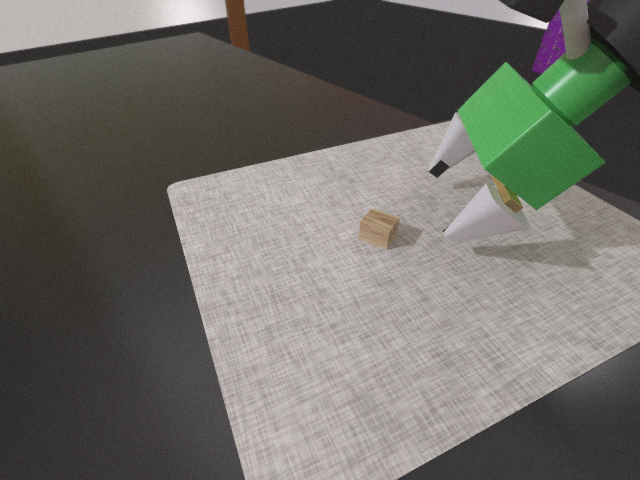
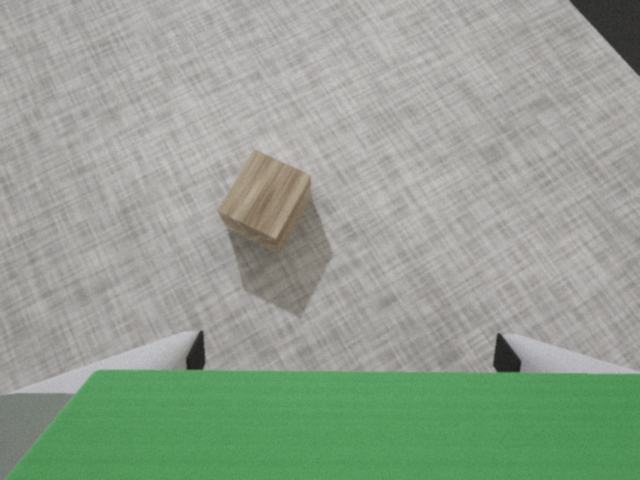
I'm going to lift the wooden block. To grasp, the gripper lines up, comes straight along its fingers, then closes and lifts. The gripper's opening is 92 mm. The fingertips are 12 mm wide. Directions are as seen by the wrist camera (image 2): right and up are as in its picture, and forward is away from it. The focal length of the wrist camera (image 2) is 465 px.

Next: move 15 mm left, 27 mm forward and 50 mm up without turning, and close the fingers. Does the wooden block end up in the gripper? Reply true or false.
true
